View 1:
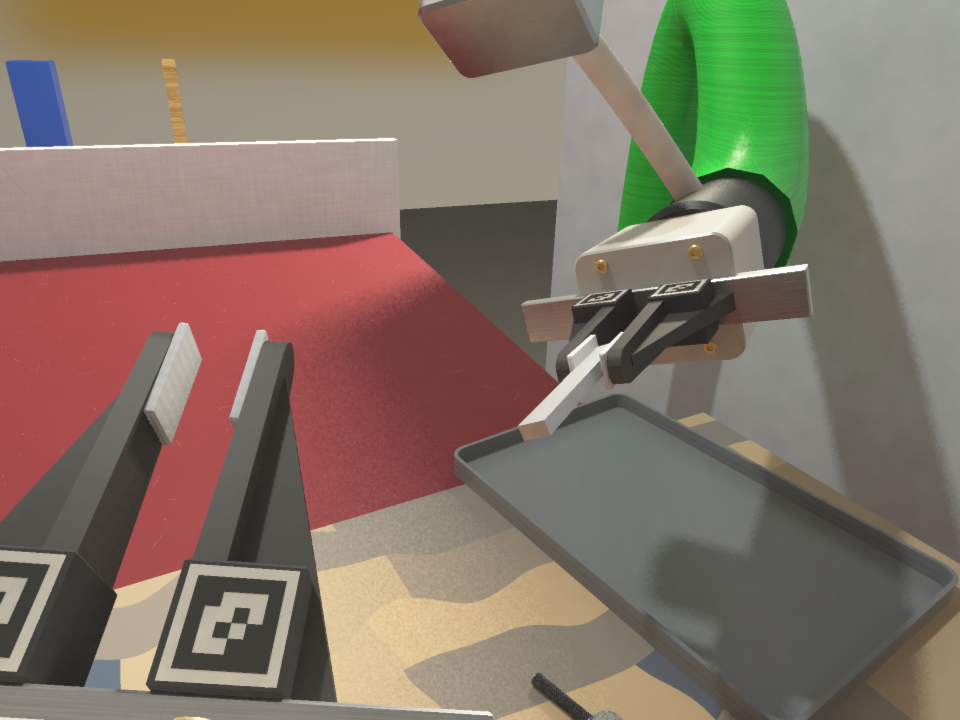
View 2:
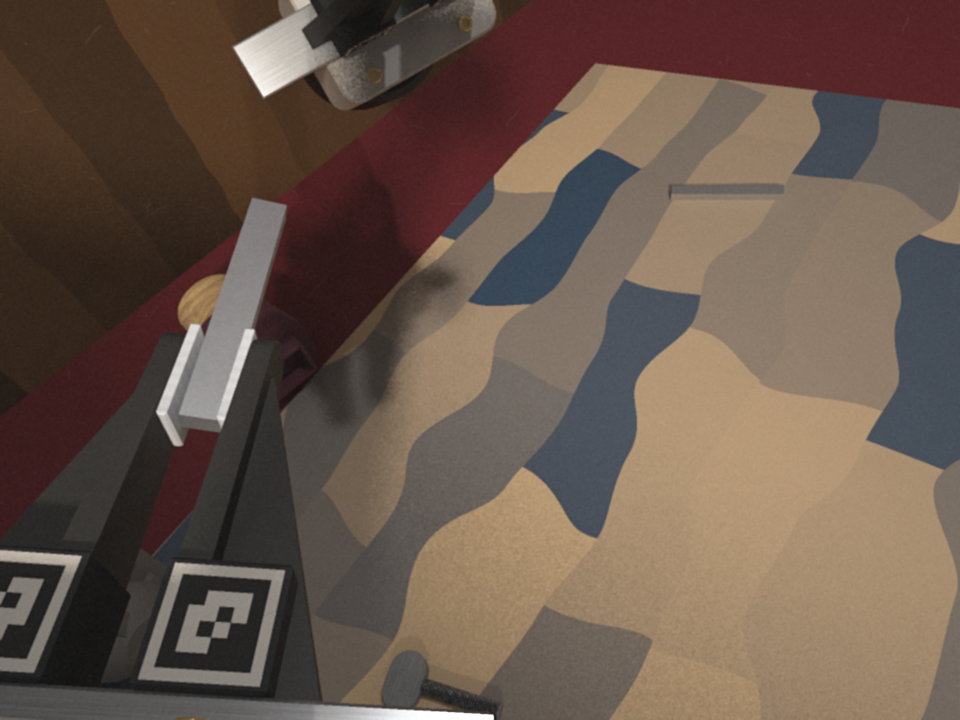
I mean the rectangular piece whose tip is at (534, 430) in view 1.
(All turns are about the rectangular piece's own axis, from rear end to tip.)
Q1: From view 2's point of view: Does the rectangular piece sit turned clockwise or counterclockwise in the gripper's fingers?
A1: clockwise
